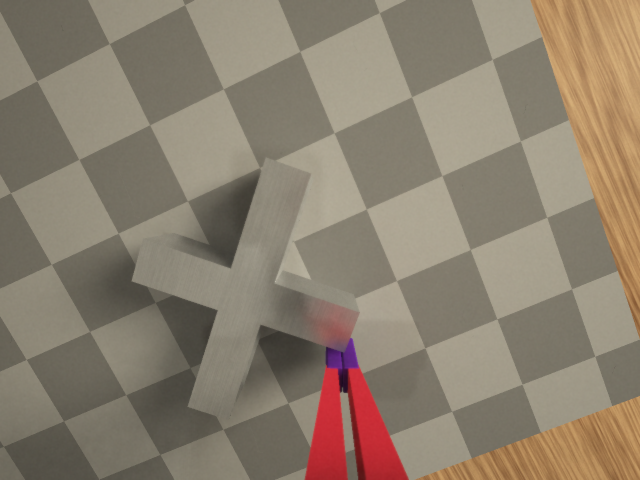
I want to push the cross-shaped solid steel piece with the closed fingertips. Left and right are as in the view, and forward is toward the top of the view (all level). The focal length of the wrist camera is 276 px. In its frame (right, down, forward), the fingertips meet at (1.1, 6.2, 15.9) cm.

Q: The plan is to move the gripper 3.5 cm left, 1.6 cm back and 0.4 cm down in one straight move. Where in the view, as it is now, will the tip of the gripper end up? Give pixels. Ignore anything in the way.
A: (280, 369)

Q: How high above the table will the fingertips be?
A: 0.7 cm

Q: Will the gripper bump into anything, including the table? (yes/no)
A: no

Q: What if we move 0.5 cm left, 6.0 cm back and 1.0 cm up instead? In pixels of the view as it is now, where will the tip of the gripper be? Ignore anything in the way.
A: (329, 456)

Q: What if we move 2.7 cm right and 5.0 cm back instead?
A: (383, 427)

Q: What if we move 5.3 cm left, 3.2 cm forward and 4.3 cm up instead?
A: (216, 328)
